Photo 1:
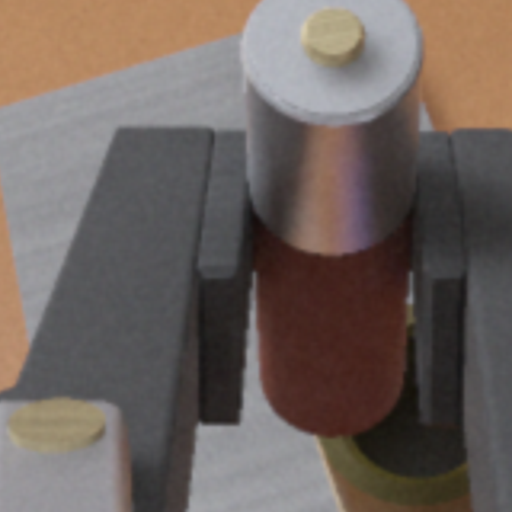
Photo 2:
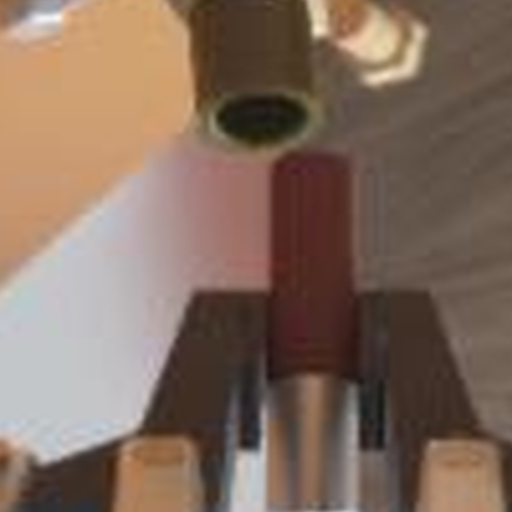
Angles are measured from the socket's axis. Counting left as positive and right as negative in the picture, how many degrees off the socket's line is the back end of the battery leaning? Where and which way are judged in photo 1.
-7.4°

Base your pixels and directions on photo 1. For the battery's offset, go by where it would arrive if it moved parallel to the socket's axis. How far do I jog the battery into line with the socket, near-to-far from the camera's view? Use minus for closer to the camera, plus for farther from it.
-1.5 mm

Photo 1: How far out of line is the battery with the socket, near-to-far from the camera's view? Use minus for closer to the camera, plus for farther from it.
+1.5 mm

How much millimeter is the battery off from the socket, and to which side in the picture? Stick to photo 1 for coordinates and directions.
5.7 mm to the left

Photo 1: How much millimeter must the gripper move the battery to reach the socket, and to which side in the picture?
5.7 mm to the right

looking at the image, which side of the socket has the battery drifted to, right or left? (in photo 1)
left

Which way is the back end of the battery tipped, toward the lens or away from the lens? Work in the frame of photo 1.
Away from the lens

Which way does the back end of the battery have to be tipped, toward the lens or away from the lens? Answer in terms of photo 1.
Toward the lens

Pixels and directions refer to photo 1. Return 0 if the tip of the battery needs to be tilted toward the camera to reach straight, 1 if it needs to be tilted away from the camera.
1
